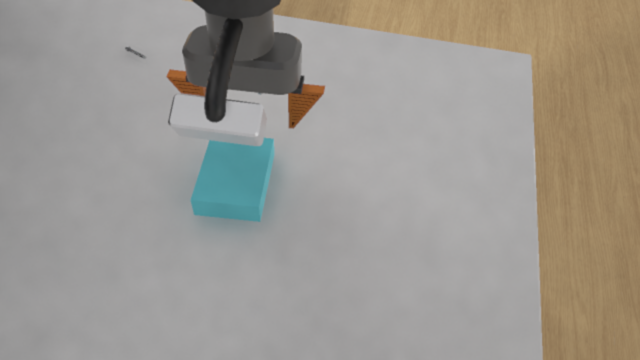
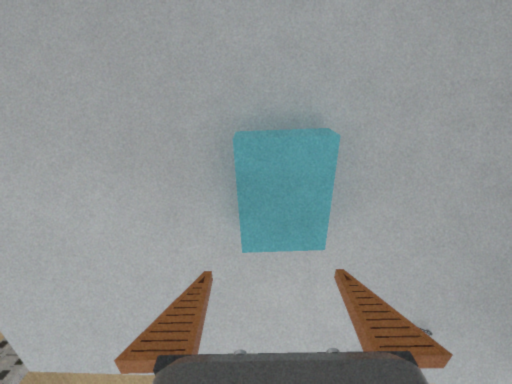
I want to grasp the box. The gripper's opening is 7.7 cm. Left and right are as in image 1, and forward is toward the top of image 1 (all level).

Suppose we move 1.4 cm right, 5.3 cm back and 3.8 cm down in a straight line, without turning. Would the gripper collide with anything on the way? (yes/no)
yes
